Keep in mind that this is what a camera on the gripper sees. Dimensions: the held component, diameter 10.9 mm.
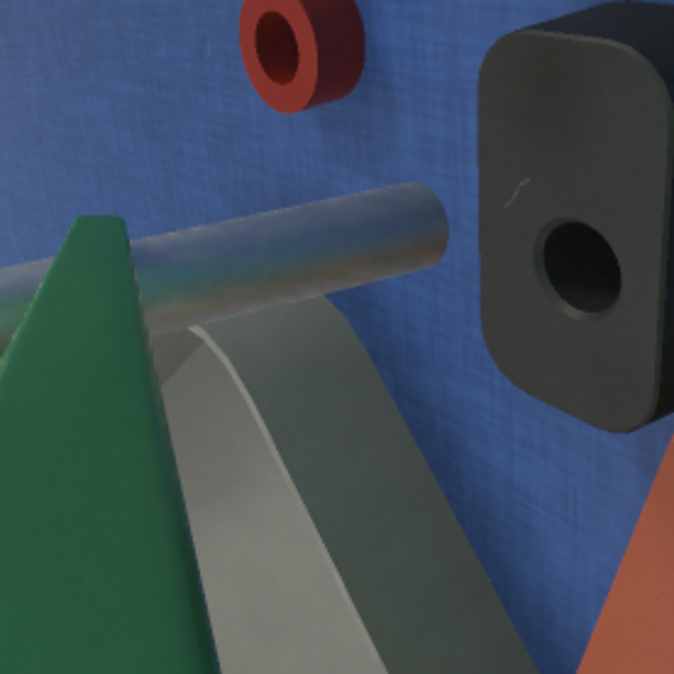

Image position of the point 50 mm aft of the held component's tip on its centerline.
[45, 311]

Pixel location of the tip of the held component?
[417, 225]

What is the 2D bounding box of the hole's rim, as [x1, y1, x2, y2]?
[538, 224, 615, 315]

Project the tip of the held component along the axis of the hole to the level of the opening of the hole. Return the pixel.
[524, 186]

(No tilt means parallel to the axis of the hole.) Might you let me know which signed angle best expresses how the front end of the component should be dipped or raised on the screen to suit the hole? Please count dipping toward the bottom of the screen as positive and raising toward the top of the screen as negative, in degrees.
-5°

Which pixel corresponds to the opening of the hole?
[575, 269]

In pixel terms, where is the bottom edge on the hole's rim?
[594, 314]

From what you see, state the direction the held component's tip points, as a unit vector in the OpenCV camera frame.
[0.91, -0.21, 0.35]

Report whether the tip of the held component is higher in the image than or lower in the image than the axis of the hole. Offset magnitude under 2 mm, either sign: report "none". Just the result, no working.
Higher

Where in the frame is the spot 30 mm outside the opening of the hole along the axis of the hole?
[381, 347]

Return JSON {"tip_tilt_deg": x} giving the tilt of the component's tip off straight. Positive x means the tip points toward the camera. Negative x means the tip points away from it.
{"tip_tilt_deg": -3}

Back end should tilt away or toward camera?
away

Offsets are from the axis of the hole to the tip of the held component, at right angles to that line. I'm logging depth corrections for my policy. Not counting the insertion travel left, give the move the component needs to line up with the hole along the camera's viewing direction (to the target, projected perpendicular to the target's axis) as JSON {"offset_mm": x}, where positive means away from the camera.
{"offset_mm": -2.5}

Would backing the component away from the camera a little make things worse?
Yes
